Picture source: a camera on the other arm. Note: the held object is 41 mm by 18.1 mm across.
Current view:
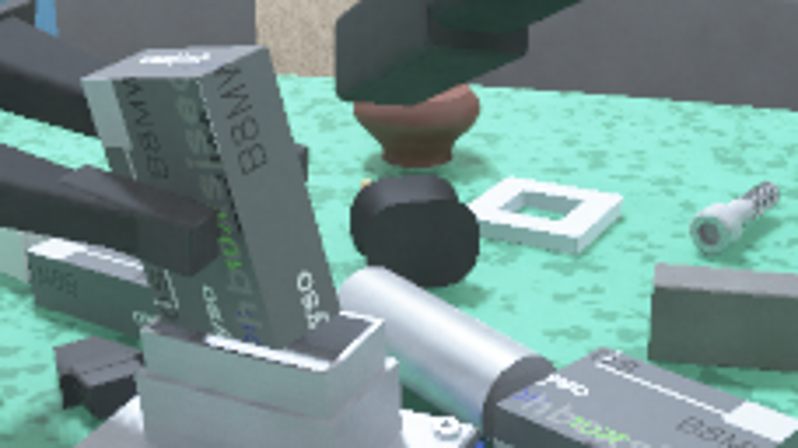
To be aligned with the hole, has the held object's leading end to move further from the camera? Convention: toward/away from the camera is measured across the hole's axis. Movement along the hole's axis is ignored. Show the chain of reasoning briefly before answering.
Leading end at (248, 317), hole at (260, 325)
Gap along the axis ≈ 4.4 mm
Pushed straight in, it lands at (250, 335)
Its miss has a component of 8.7 px nearer to the camera
Scale that way ≈ 2.2 px/mm
Offset = 8.7 / 2.2 = 4.0 mm
So: Yes

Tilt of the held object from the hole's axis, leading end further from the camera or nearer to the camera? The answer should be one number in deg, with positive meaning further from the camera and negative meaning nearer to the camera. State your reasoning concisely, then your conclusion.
If it were straight, the held object would be seen about 62° from end-on
It's seen about 67° from end-on
Its rear end leans 67 - 62 = 5° further from the camera, so its leading end points nearer to the camera
So: -5

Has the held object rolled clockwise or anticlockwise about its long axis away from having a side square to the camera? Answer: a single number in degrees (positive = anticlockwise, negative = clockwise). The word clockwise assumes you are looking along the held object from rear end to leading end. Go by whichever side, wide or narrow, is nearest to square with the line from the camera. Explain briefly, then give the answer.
Across its leading end, its midline runs from (217, 337) to (277, 298)
Square to the camera, that would run from (208, 330) to (288, 304)
So it's rolled about 34° anticlockwise
So: 34

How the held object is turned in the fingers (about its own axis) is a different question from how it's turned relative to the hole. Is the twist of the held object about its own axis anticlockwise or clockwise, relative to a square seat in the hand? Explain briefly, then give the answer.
Across its leading end, its midline runs from (217, 337) to (277, 298)
Square in the fingers, that would run from (226, 338) to (268, 297)
So it's rolled about 18° clockwise
So: Clockwise

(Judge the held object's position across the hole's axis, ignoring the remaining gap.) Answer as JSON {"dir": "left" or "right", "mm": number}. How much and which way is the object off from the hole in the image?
{"dir": "left", "mm": 2.5}

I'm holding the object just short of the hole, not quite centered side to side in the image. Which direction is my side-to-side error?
Leftward.

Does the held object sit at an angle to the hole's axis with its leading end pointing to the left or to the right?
Right

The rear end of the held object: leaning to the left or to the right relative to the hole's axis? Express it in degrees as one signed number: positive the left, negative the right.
10

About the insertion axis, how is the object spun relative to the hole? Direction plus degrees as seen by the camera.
CW 15°

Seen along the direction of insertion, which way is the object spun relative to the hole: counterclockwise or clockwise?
It's spun clockwise.

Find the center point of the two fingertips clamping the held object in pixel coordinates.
(254, 208)

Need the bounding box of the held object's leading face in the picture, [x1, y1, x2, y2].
[161, 287, 341, 352]

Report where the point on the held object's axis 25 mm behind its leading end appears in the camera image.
(215, 211)

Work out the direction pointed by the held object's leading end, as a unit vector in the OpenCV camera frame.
[0.24, 0.88, 0.40]
